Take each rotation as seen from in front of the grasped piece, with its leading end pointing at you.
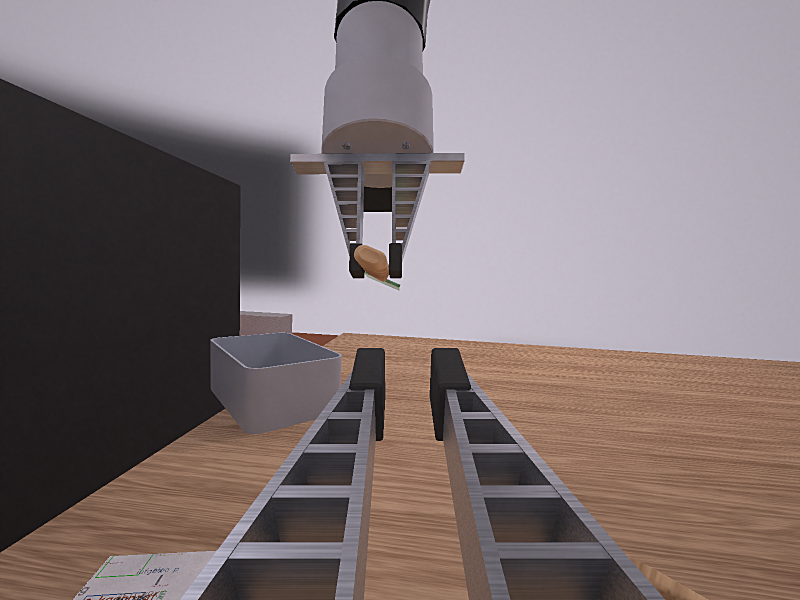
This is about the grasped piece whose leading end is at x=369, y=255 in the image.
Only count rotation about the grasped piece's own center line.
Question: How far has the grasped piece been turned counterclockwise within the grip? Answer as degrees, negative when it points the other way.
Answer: -23
